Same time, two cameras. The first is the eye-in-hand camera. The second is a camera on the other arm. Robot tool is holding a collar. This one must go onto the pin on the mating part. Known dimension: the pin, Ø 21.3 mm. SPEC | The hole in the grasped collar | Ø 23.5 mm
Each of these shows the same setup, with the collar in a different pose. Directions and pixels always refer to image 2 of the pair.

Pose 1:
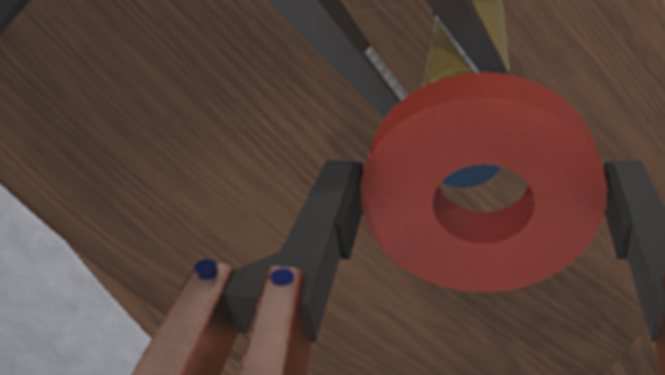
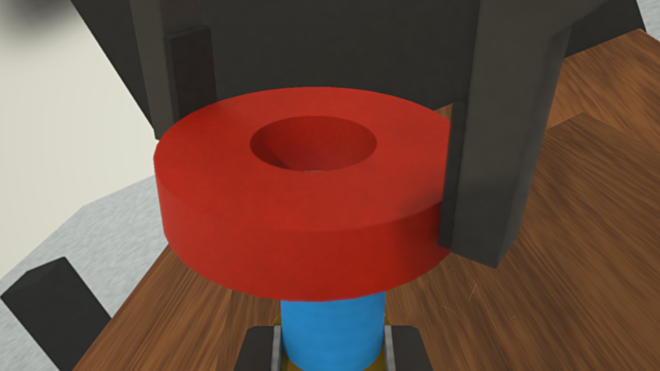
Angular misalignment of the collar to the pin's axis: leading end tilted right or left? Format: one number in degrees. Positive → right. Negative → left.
0
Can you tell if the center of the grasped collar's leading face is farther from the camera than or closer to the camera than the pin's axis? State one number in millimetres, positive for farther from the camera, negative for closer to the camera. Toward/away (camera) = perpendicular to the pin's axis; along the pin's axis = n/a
4
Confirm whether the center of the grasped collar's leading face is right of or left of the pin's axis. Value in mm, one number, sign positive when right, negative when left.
-4
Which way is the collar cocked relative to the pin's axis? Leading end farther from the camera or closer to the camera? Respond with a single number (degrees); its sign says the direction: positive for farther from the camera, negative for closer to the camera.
0
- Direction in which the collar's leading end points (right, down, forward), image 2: [0.00, 0.90, 0.43]

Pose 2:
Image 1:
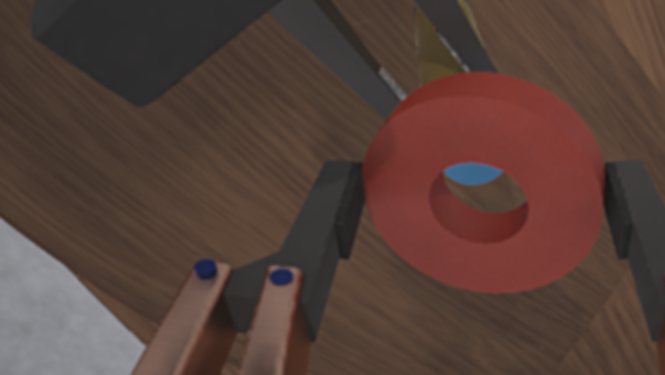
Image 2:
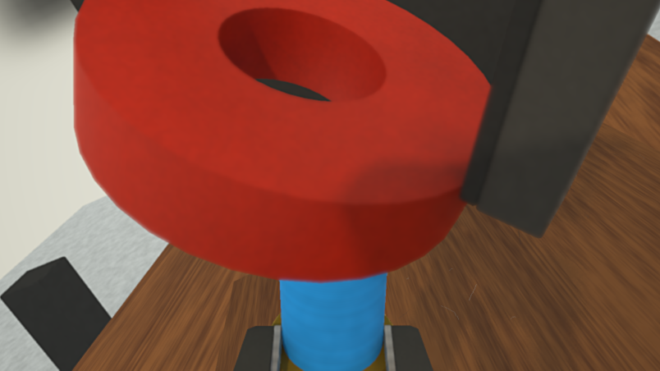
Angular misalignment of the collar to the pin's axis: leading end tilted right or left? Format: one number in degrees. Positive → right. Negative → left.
-15
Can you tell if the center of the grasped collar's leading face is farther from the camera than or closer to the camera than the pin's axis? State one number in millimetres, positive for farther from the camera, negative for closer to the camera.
-12
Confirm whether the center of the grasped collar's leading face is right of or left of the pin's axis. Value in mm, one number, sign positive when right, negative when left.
-8
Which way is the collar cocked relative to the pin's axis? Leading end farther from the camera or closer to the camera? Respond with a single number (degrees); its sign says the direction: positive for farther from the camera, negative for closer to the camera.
13
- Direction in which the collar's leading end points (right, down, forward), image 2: [-0.27, 0.76, 0.59]

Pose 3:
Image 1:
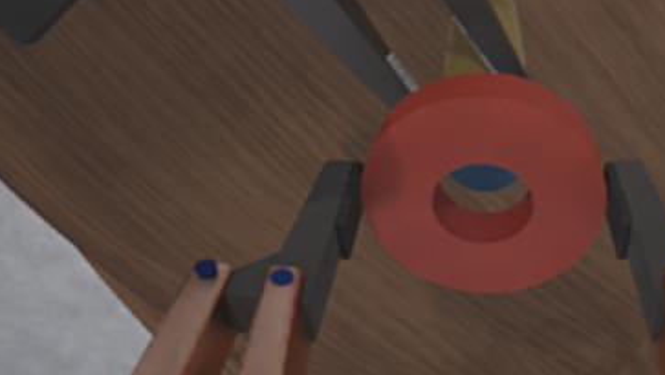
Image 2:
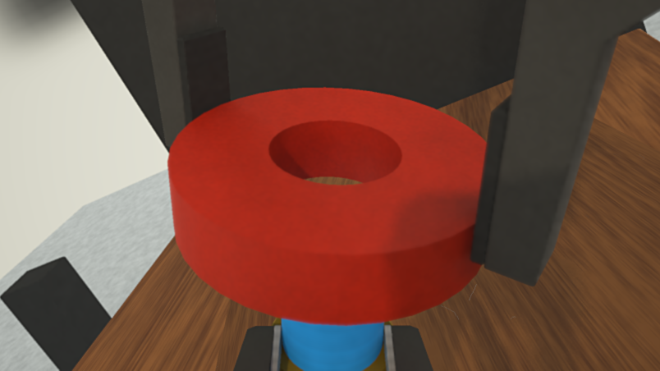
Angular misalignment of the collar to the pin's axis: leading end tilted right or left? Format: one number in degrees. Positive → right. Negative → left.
-2
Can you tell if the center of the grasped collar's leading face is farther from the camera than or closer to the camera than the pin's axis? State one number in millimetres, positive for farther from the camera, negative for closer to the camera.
-1
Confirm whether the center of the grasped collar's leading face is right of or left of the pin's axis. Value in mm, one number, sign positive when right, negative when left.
0
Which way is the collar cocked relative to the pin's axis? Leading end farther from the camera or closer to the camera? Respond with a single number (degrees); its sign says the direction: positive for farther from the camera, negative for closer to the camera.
2
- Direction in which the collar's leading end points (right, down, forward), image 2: [-0.04, 0.89, 0.45]

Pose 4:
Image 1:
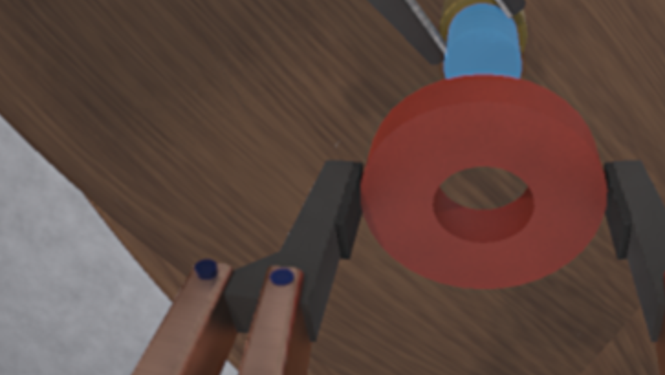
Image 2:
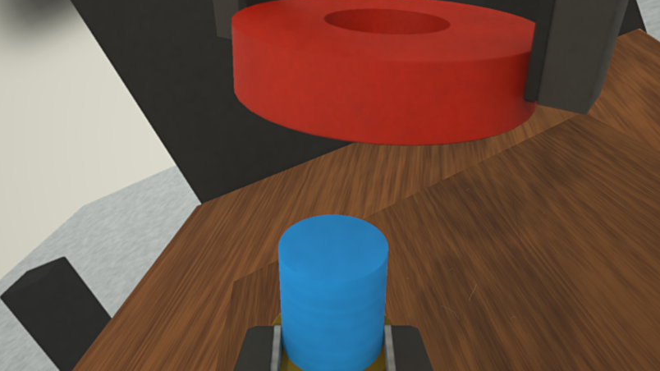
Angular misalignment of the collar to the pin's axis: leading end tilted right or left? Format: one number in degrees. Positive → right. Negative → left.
-1
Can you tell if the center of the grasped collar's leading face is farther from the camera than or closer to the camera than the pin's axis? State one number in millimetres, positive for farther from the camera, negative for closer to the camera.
15
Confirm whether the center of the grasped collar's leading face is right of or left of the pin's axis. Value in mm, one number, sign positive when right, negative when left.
9
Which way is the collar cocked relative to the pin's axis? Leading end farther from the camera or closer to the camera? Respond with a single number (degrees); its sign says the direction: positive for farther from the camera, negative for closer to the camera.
-2
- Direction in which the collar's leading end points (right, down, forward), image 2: [-0.03, 0.92, 0.39]

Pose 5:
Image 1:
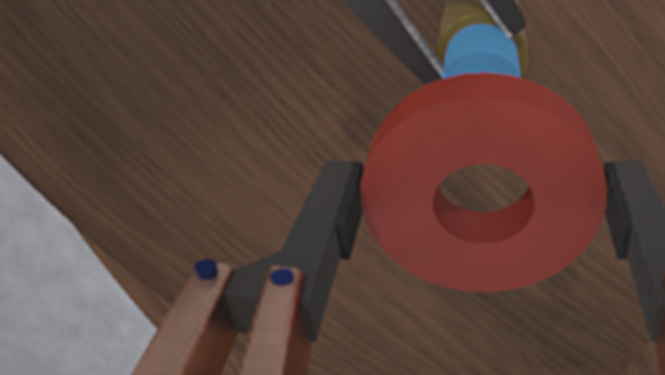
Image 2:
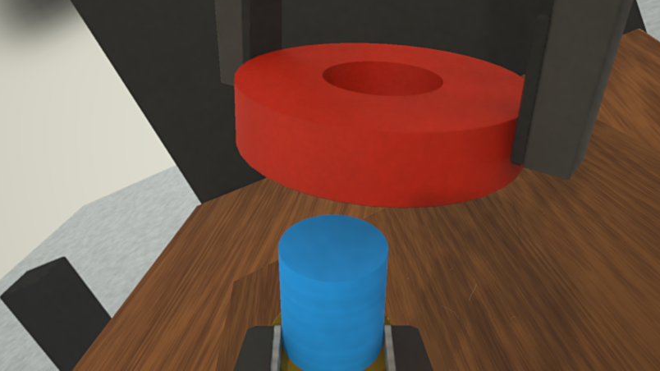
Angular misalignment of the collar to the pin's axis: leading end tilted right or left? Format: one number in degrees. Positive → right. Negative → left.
-2
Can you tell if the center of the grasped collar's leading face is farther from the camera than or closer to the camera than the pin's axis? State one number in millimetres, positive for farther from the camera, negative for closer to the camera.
14
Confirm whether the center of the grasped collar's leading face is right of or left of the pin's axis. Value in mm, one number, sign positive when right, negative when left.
8
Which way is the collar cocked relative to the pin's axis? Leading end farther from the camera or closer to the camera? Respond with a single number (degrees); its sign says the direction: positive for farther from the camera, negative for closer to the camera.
-3
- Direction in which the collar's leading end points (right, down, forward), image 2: [-0.03, 0.92, 0.38]
